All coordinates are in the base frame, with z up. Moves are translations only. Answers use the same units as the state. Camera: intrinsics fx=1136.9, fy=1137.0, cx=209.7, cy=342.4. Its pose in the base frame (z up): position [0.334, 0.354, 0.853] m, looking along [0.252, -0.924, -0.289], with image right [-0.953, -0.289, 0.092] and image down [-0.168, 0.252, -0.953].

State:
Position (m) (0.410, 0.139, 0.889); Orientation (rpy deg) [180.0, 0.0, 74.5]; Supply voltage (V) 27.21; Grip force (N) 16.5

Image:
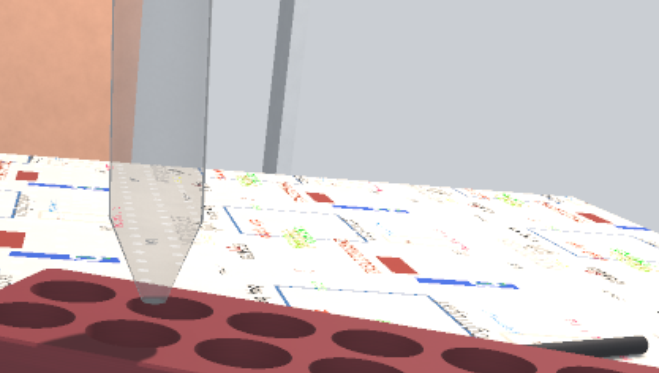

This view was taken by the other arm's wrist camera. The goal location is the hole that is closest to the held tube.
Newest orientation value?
[180.0, 0.0, 74.5]
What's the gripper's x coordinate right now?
0.410
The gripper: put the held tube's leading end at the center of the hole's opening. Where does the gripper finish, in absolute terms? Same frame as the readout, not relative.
(0.414, 0.140, 0.882)
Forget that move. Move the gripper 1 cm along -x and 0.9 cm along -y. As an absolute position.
(0.400, 0.130, 0.889)
